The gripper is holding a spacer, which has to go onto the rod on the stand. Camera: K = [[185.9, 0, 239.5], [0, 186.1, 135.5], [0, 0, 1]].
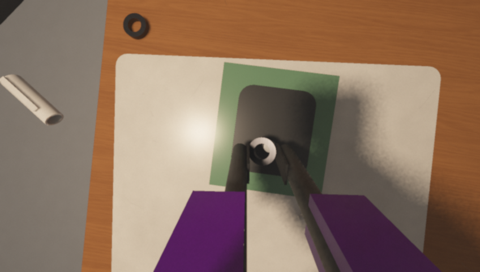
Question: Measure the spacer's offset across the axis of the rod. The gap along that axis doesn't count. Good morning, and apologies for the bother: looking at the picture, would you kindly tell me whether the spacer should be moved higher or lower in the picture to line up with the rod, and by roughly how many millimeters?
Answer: Higher, by 2.4 mm
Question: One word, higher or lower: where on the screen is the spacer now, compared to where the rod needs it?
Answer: lower
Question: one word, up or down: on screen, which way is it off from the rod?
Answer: down
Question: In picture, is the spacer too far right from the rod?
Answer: No
